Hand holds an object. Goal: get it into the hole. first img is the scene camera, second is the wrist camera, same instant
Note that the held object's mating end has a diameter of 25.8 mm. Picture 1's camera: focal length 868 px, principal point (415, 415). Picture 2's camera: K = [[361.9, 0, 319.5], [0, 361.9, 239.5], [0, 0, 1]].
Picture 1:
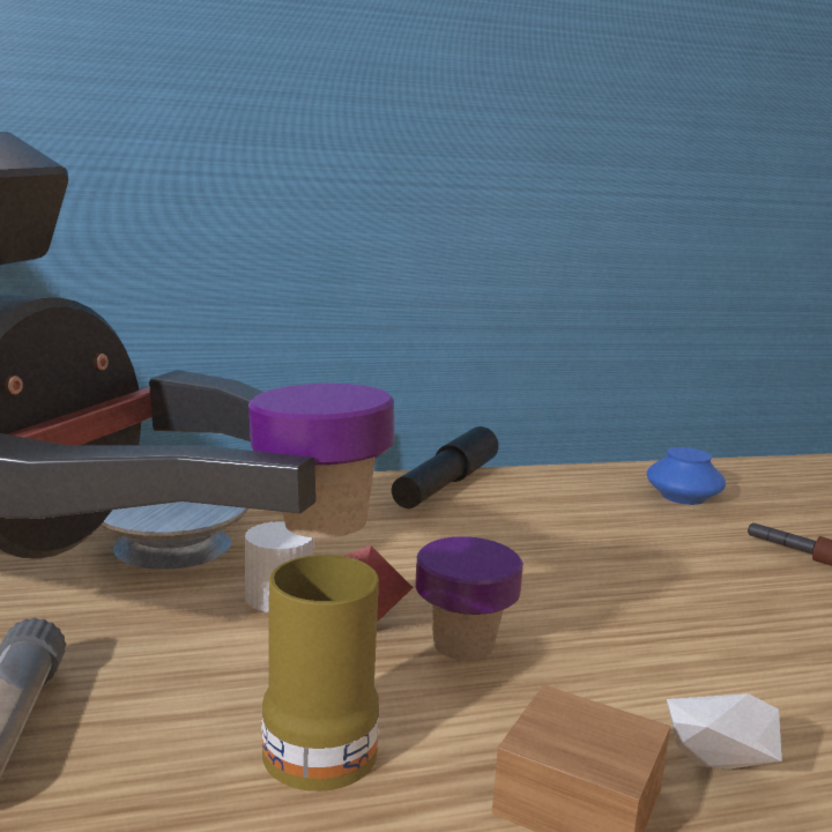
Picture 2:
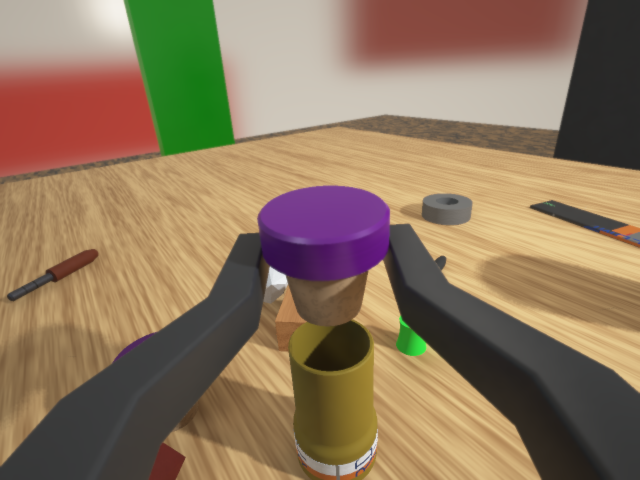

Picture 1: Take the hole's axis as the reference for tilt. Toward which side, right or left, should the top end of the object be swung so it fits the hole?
right
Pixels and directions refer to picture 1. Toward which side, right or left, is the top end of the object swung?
left
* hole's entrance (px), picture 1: (324, 577)
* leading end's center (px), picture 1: (326, 522)
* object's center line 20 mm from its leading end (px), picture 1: (323, 448)
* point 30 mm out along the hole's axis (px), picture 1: (327, 469)
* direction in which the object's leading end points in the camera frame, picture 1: [0.01, 0.97, 0.25]
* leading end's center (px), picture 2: (328, 303)
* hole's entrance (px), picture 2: (330, 341)
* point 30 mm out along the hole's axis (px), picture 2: (326, 264)
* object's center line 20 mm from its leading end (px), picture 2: (325, 249)
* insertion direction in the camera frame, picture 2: [0.06, 0.90, 0.43]
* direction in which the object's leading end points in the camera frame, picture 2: [0.06, 0.87, 0.49]
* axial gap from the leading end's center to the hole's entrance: 15.6 mm
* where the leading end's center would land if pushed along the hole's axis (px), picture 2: (330, 341)
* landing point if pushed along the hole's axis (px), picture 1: (324, 577)
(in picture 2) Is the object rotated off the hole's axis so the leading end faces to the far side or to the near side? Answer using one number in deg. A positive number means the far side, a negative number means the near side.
4
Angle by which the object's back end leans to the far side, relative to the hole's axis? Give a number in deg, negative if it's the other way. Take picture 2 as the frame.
-4
